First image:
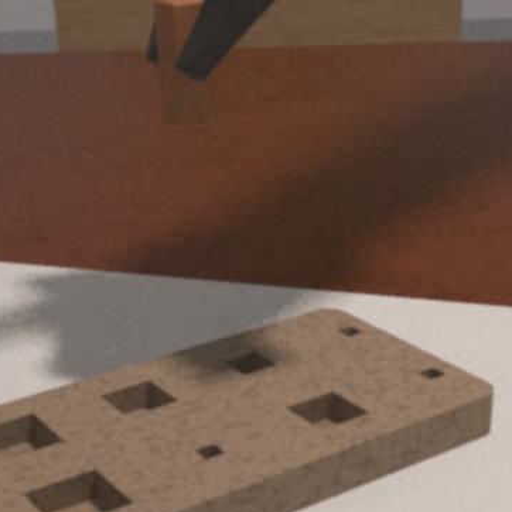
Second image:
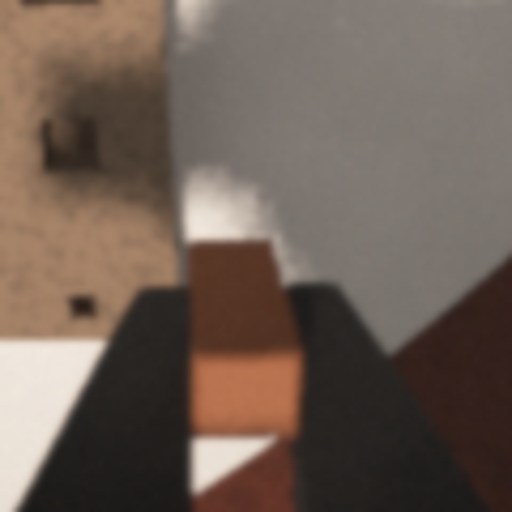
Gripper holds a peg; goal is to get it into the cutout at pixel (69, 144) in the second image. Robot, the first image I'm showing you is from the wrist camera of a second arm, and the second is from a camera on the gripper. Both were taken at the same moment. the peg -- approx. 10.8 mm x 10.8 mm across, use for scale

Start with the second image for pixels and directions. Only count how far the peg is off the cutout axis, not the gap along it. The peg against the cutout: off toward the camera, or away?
toward the camera
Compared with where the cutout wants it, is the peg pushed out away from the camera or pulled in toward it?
Pulled in
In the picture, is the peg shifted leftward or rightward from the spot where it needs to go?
It's shifted rightward.
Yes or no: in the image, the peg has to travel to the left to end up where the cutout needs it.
Yes
